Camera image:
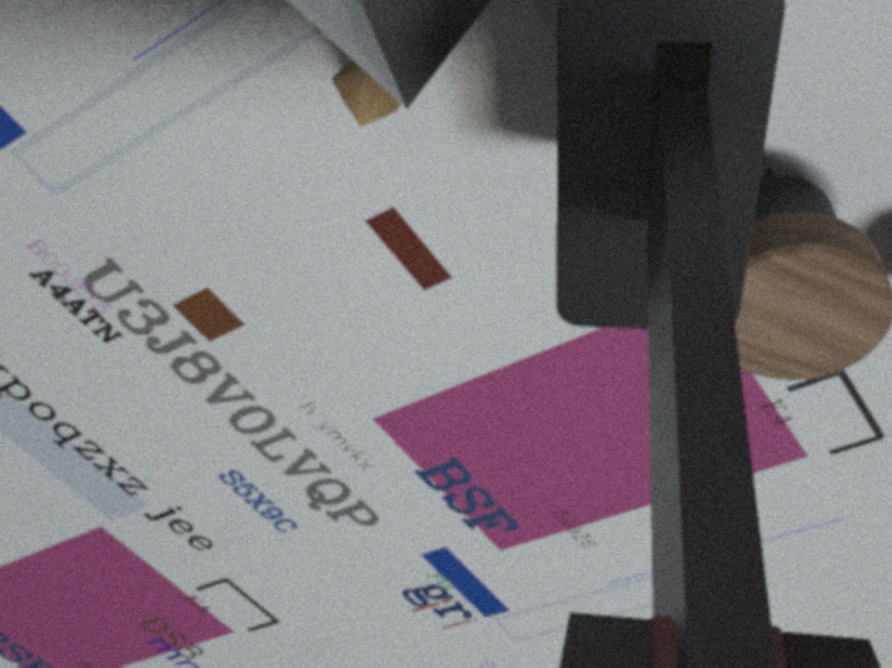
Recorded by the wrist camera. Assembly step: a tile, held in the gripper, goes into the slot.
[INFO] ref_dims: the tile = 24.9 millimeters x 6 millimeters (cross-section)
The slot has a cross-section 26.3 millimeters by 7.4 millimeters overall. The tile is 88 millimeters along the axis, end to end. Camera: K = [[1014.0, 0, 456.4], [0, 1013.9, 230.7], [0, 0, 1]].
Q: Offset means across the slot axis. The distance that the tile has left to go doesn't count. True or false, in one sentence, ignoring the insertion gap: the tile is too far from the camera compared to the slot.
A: True, it is too far from the camera.
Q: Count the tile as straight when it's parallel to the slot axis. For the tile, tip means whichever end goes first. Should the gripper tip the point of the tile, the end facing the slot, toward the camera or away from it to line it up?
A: Toward the camera
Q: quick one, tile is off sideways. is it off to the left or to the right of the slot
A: to the left
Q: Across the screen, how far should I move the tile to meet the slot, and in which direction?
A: 0.9 mm to the right
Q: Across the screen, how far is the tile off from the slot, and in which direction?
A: 0.9 mm to the left
